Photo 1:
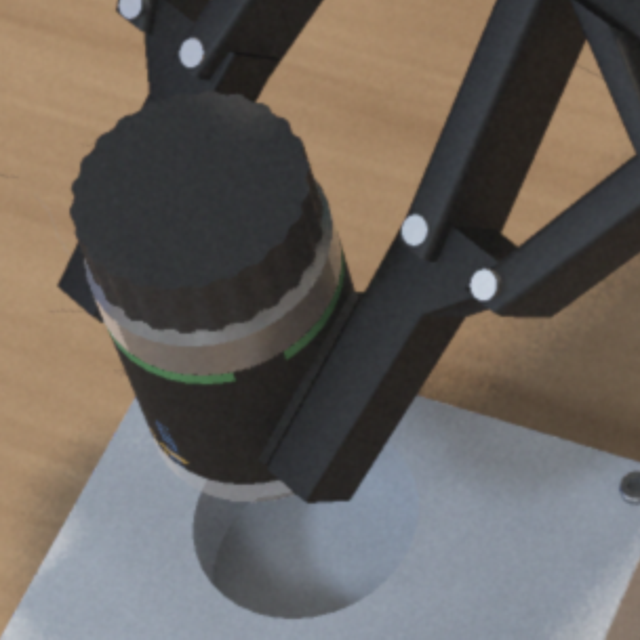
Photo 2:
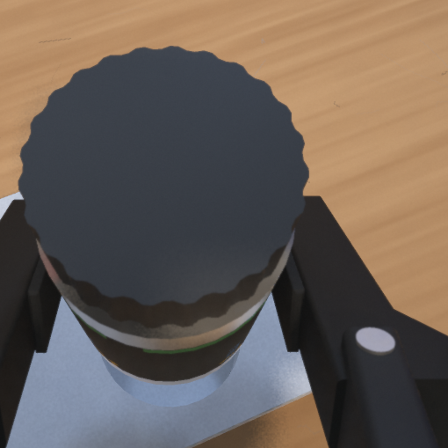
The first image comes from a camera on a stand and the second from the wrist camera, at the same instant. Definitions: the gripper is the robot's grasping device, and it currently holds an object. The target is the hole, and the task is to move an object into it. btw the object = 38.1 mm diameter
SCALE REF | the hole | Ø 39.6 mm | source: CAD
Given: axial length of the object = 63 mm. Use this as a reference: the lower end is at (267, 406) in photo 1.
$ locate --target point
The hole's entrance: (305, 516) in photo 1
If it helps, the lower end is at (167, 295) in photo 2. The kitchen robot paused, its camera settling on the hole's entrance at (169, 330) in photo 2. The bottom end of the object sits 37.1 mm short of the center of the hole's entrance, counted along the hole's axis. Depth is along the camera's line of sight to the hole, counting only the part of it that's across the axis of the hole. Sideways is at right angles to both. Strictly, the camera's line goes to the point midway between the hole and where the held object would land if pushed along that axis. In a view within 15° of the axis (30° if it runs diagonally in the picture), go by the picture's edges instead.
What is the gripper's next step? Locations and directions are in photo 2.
It's lined up and straight, so guide it straight in.
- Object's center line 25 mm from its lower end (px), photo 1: (238, 325)
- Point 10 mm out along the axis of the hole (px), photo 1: (295, 488)
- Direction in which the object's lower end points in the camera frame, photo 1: [0.07, 0.60, 0.80]
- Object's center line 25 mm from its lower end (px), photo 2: (165, 259)
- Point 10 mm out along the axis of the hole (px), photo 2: (169, 322)
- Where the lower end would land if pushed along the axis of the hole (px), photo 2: (168, 331)
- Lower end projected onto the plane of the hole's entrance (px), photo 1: (307, 516)
